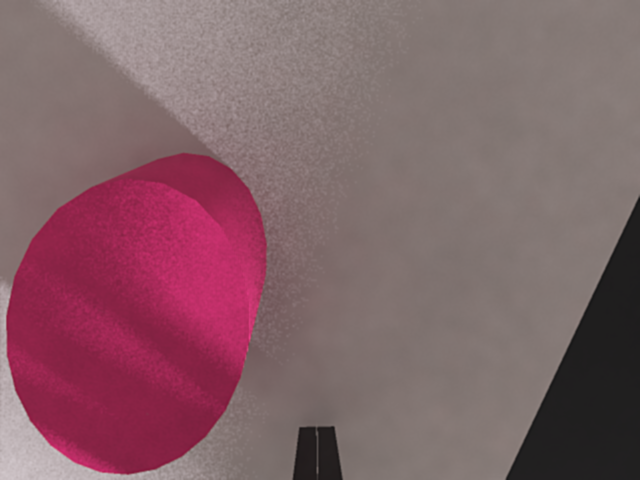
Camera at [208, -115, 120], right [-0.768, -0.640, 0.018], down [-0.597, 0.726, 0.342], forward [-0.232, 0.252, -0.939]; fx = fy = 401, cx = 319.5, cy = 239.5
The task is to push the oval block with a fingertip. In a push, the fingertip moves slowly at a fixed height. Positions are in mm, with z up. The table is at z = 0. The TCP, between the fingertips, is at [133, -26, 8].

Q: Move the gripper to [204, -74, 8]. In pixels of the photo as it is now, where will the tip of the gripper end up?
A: [233, 218]

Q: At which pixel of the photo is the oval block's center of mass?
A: [156, 307]

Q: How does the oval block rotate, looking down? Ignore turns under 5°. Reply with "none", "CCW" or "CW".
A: CCW

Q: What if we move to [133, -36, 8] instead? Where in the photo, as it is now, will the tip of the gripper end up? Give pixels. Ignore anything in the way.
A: [335, 418]
